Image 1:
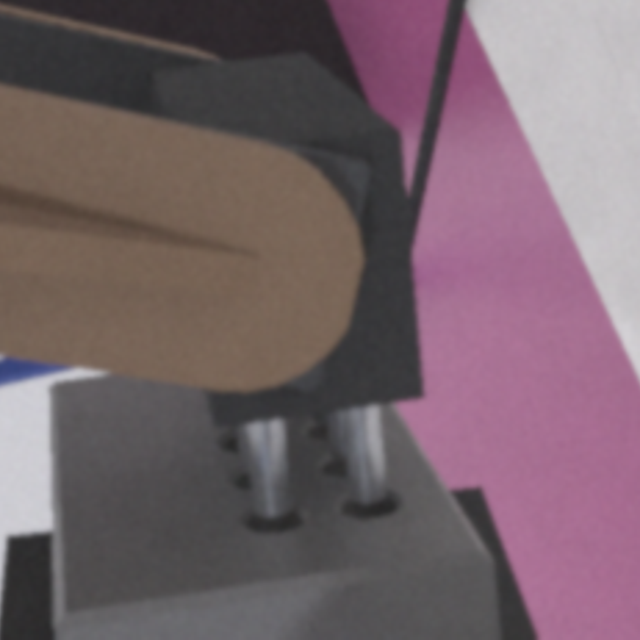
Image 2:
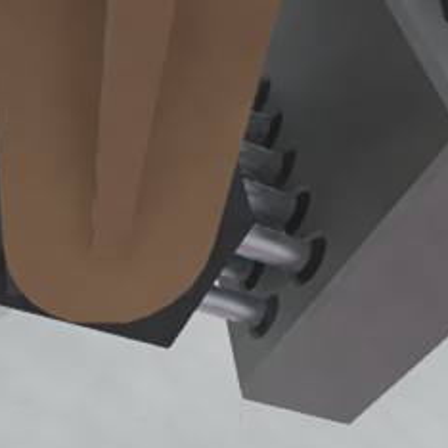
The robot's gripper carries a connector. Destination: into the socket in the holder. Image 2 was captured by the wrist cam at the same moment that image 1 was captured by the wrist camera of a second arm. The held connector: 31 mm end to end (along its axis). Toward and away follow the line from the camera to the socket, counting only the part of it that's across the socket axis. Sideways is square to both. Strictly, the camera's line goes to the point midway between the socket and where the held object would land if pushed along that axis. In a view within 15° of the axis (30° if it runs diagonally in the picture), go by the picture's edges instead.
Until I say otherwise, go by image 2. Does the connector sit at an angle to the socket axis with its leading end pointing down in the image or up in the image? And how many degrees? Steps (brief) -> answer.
Leading end at [254, 198]
10 mm back along its center line: [181, 174]
If it were straight, that would be at [181, 174]
The difference has a component of 0.0 px down in the image
At about 9.58 px/mm, that's 0.0 / 9.58 = 0.0 mm
Its tail end leans asin(0.0 / 10) = 0° that way
Answer: 0 degrees
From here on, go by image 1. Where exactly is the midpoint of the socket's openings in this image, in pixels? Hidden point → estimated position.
[289, 433]
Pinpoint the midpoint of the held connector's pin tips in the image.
[288, 425]
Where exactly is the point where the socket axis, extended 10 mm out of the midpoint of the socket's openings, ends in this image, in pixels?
[279, 330]
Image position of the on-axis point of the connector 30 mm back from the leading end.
[257, 110]
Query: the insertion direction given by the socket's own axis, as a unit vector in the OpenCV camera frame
[0.10, 0.99, 0.11]
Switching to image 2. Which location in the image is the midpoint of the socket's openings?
[260, 200]
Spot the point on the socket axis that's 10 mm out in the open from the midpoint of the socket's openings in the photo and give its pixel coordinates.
[187, 175]
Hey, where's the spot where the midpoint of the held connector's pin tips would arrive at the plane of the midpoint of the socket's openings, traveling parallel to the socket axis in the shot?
[260, 200]
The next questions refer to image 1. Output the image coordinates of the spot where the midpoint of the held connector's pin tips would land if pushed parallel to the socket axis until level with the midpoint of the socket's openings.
[289, 433]
